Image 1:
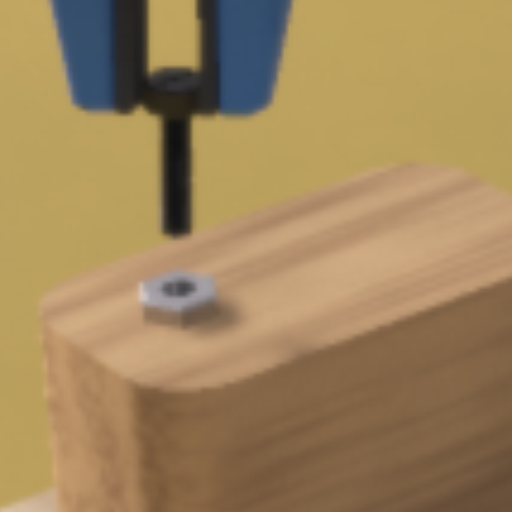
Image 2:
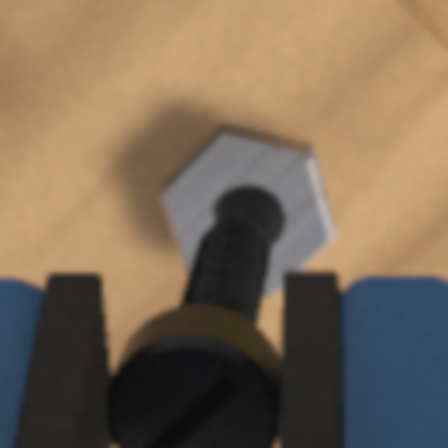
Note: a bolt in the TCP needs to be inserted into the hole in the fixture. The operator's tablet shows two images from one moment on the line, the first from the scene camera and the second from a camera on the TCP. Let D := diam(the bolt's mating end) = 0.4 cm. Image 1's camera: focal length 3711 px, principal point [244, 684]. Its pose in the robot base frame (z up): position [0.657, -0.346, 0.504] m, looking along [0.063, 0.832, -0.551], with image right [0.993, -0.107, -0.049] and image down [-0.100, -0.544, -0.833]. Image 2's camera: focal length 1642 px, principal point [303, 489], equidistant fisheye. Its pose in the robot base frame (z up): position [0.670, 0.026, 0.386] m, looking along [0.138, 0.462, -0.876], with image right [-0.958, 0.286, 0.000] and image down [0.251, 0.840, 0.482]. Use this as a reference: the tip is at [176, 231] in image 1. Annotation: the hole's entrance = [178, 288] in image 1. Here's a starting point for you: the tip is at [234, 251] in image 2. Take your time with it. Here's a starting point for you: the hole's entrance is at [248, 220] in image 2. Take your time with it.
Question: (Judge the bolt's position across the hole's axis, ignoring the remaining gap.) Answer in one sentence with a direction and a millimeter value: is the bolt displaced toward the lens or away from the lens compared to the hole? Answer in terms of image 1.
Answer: It is displaced 1.2 mm toward the lens.
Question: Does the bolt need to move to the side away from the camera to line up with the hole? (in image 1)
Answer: Yes
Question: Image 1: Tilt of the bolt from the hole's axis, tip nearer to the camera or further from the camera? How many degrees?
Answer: 0 deg
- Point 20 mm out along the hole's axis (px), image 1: [169, 137]
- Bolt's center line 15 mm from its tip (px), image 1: [176, 116]
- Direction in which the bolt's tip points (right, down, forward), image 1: [-0.01, 0.83, 0.55]
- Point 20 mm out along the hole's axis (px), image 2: [235, 361]
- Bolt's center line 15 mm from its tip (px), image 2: [204, 370]
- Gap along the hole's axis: 0.0083 m
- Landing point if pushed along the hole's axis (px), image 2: [240, 201]
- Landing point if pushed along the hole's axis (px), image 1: [180, 292]
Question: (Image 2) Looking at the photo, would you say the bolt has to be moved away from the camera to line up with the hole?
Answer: Yes
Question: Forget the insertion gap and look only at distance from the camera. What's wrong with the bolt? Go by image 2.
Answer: Too close to the camera.
